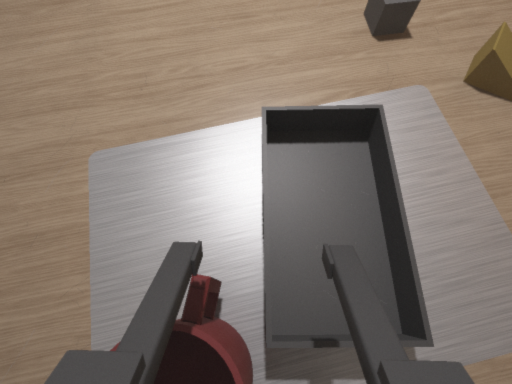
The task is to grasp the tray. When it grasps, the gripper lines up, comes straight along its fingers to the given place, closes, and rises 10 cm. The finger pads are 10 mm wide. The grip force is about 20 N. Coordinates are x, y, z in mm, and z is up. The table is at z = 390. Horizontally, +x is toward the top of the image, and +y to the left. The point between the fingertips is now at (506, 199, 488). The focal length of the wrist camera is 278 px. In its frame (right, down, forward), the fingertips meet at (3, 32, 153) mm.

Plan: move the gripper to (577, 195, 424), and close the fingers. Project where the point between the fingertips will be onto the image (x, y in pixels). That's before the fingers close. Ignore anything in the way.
(265, 178)

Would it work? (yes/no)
yes

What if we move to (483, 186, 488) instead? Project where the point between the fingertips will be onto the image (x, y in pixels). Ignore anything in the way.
(286, 295)

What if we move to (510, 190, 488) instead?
(276, 242)
